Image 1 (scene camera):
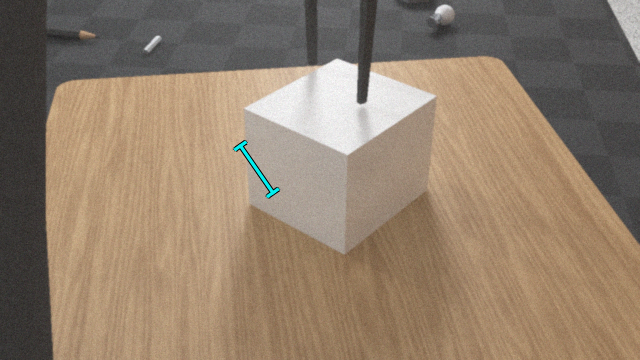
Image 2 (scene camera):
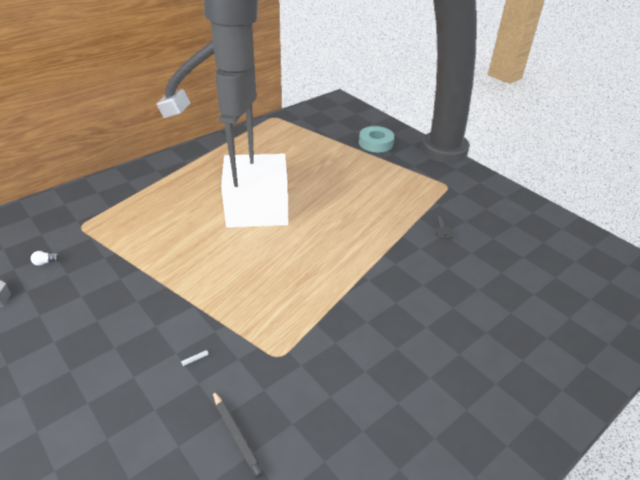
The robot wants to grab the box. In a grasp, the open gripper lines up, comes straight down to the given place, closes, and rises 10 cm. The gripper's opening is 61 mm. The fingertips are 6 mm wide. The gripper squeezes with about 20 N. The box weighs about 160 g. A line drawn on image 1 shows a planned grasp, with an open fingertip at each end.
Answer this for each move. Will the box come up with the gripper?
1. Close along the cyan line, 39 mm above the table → No.
